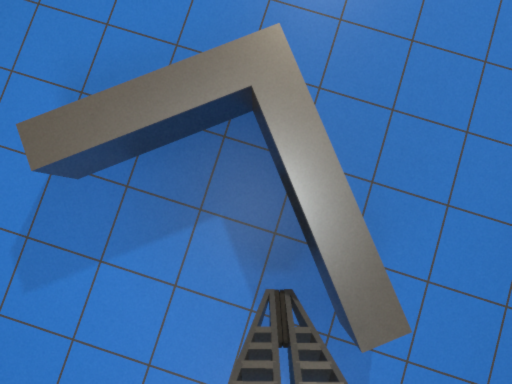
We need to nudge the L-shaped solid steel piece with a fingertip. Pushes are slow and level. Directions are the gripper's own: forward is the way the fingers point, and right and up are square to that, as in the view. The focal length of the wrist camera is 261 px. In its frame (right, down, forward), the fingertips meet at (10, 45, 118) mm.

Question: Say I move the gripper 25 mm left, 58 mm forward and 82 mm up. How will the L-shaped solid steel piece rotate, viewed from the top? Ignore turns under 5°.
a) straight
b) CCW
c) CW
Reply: a

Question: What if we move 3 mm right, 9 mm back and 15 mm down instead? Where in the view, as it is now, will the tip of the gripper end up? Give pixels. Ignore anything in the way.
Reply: (284, 330)
